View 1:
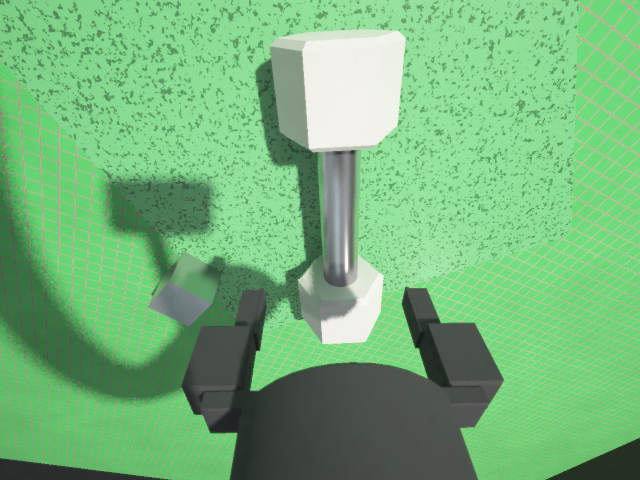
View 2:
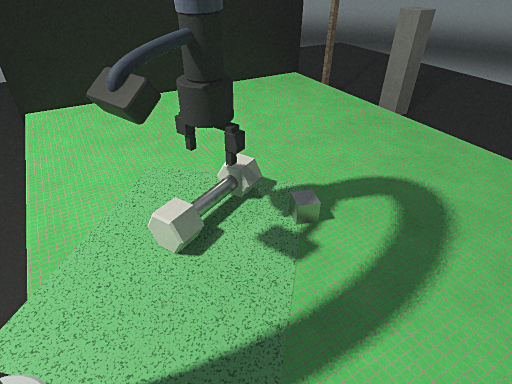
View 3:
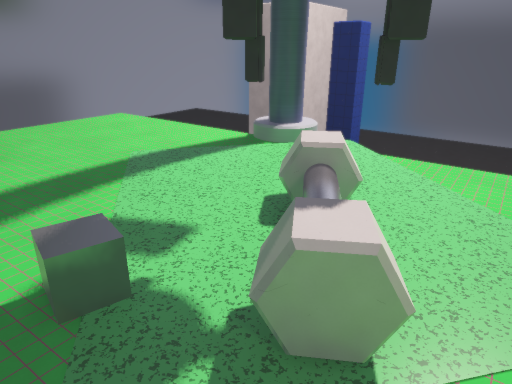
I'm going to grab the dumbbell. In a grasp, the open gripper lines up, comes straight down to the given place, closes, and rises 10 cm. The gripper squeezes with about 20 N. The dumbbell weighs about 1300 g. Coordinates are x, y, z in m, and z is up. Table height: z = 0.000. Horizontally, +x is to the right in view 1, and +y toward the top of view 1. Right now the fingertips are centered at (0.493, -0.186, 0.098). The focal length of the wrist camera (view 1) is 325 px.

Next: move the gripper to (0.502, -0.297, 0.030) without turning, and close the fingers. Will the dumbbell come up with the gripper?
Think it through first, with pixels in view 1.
Open fingertips: (299, 332) and (373, 331)
Their height above the table: 0.030 m
Way in: clear.
Between the pads: nothing. They close 0.007 m to the side of it.
Answer: No
